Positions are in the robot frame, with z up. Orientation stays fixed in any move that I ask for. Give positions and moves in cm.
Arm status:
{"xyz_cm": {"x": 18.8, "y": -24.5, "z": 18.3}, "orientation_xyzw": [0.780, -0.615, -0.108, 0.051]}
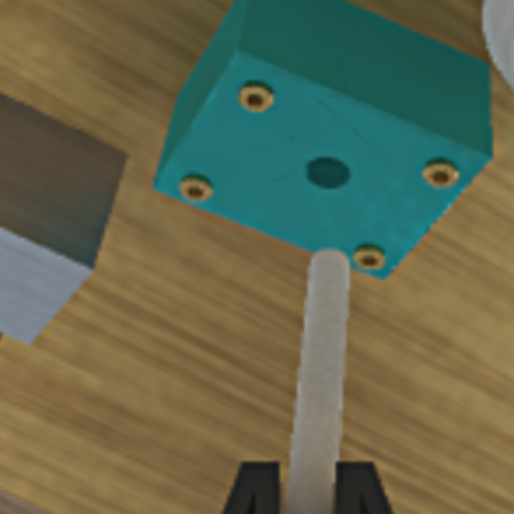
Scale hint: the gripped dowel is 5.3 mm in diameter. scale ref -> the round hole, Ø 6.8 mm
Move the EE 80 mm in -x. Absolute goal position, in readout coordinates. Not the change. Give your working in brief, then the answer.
Now at {"x": 18.8, "y": -24.5, "z": 18.3}
Move by {"x": -8.0, "y": 0.0, "z": 0.0}
x: 18.8 - 8.0 = 10.8
y: -24.5 + 0.0 = -24.5
z: 18.3 + 0.0 = 18.3
Final answer: {"x": 10.8, "y": -24.5, "z": 18.3}
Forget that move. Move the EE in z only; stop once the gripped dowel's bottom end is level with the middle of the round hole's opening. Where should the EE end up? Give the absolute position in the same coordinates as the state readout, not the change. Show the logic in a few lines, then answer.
Now at {"x": 18.8, "y": -24.5, "z": 18.3}
Move by {"x": 0.0, "y": 0.0, "z": -1.8}
x: 18.8 + 0.0 = 18.8
y: -24.5 + 0.0 = -24.5
z: 18.3 - 1.8 = 16.5
Final answer: {"x": 18.8, "y": -24.5, "z": 16.5}
